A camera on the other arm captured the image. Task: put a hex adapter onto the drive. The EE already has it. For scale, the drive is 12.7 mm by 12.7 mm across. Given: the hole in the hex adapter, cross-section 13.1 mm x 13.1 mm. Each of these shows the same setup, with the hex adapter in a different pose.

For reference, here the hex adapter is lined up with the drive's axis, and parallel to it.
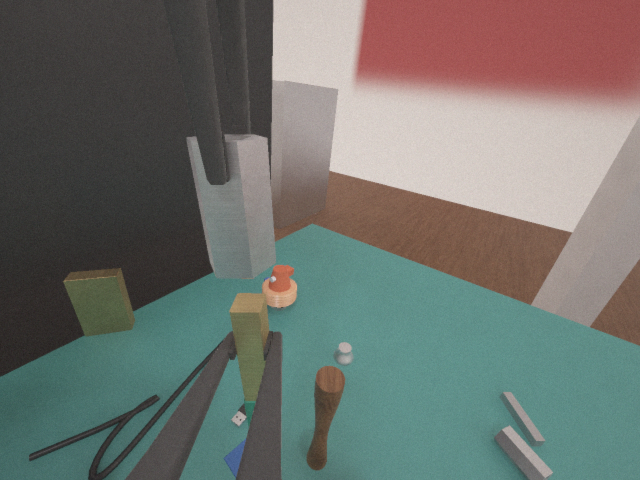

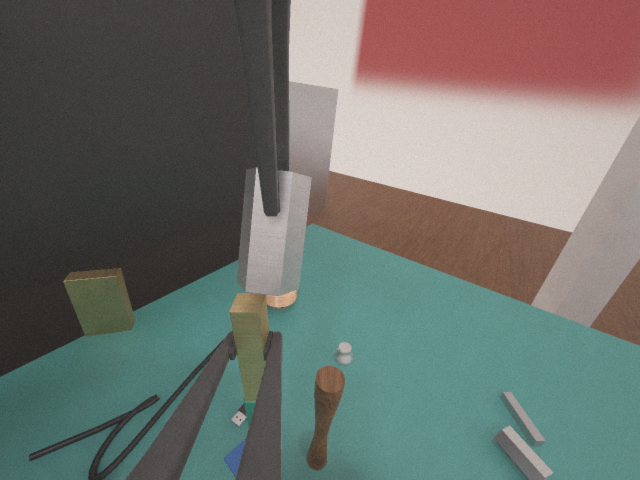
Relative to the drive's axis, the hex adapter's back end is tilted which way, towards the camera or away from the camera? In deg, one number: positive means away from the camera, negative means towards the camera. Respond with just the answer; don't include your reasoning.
16.4
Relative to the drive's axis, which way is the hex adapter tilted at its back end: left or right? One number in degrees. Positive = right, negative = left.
11.1
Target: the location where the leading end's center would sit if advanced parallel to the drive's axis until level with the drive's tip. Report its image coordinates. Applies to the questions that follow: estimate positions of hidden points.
[269, 299]

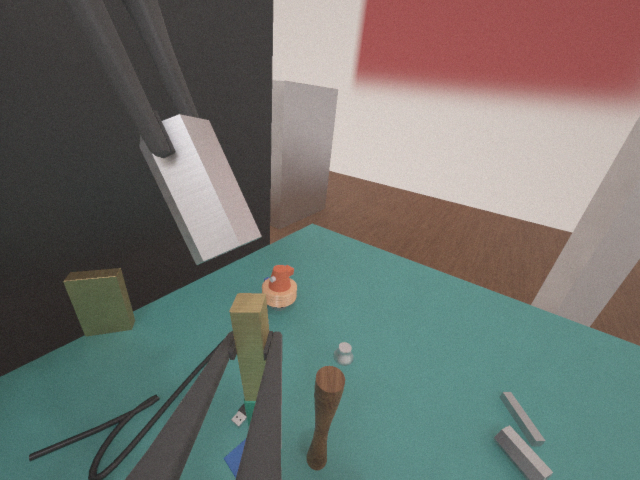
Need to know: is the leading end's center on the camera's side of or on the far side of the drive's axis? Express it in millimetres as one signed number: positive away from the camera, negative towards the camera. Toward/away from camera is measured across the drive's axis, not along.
-1.0
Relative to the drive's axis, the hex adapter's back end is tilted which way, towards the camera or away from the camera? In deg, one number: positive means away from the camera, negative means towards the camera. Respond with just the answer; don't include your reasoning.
26.5
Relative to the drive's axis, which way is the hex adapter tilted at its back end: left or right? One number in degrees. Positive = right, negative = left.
-16.1
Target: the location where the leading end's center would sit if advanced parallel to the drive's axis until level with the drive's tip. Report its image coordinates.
[238, 306]

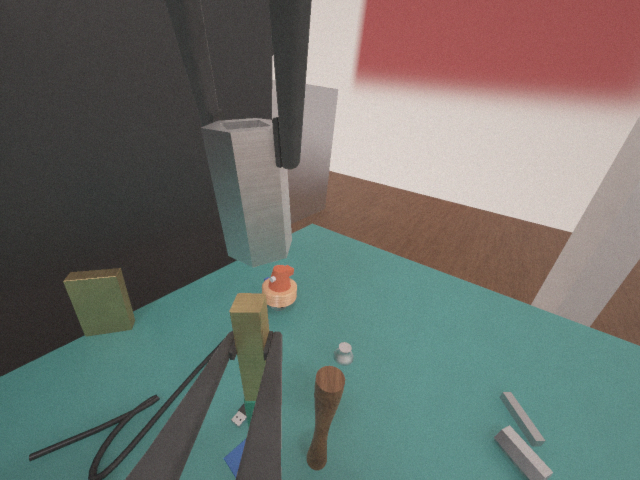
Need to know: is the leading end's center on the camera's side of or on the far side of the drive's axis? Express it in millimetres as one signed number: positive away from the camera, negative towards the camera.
2.6
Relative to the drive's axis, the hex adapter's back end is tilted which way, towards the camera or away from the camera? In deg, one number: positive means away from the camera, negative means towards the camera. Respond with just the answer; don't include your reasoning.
-5.7
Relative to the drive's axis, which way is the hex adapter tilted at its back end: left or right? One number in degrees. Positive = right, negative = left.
-2.1
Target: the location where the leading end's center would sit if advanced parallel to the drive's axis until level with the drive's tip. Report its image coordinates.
[266, 295]

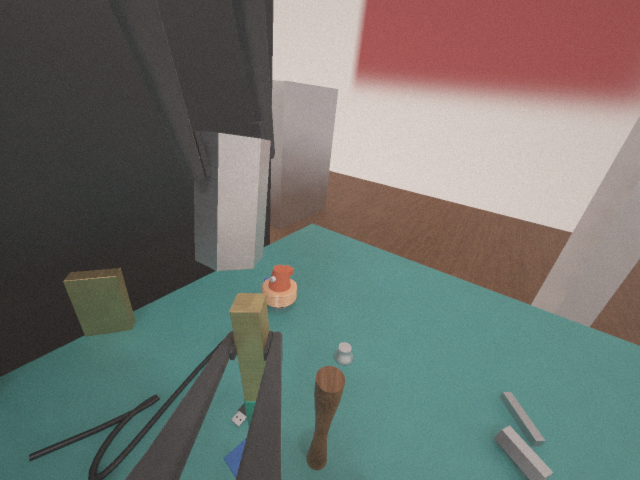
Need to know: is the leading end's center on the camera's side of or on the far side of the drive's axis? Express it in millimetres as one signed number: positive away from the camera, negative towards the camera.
4.0
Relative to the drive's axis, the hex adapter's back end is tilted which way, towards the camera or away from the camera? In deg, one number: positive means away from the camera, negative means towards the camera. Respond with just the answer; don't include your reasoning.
5.7
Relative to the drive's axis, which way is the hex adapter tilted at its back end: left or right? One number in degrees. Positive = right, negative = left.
9.1
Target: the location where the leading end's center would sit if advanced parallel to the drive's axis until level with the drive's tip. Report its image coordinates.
[236, 298]

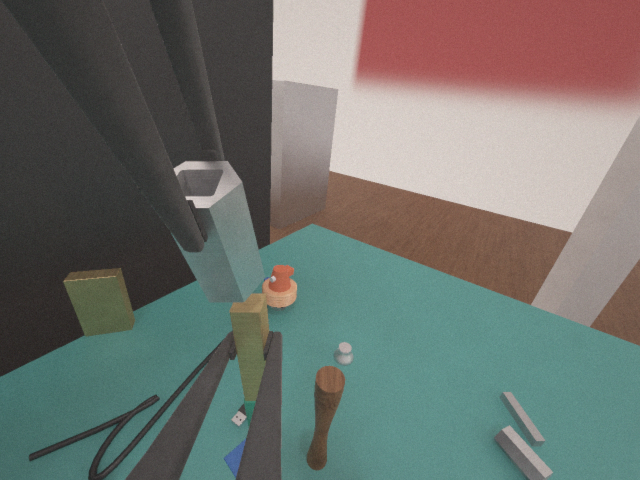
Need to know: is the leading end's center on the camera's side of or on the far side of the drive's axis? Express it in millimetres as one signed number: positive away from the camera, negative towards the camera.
1.9
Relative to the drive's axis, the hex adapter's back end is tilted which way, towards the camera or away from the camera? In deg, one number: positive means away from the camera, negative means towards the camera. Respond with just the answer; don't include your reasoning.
-19.7
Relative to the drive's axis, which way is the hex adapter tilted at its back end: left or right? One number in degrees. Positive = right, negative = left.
-6.8
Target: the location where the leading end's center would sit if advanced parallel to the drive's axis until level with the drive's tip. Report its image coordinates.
[236, 301]

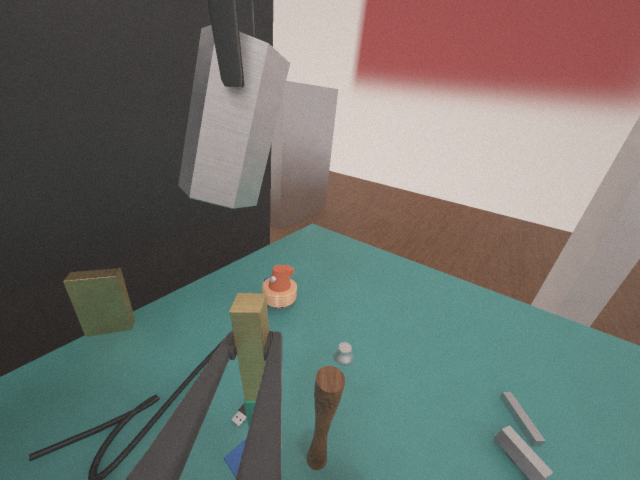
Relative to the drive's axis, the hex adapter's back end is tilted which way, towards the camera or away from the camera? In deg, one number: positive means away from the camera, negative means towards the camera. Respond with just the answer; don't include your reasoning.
1.8
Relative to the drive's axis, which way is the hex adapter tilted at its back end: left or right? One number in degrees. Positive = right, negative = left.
18.3
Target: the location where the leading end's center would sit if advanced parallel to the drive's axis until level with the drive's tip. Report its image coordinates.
[235, 304]

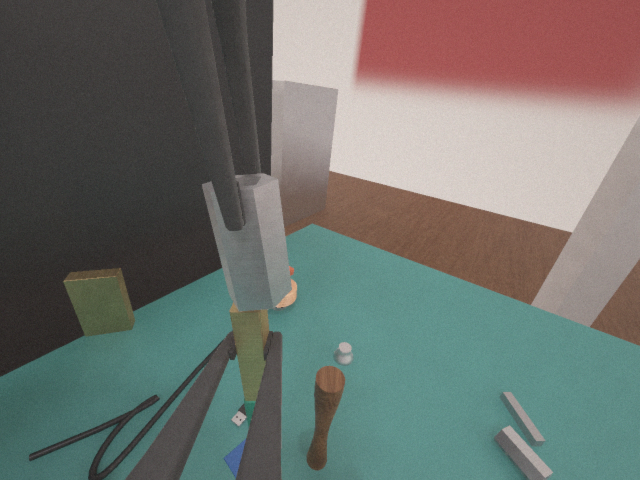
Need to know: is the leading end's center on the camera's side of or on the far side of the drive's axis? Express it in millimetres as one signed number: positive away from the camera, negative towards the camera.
-1.9
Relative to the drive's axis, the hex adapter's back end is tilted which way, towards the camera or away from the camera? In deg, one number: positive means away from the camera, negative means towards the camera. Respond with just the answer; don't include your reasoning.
1.2
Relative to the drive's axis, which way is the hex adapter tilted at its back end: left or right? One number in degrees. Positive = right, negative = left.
-3.7
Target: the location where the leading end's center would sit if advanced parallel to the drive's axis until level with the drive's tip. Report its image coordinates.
[261, 302]
